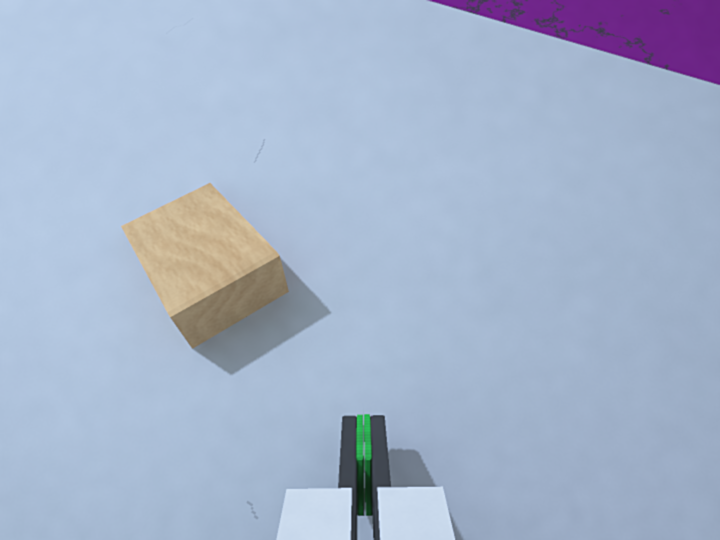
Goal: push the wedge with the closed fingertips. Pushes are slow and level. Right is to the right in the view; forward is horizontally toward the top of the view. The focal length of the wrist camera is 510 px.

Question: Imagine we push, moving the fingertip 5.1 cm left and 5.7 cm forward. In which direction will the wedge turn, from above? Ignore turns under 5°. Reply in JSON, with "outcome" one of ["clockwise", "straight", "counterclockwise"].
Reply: {"outcome": "straight"}
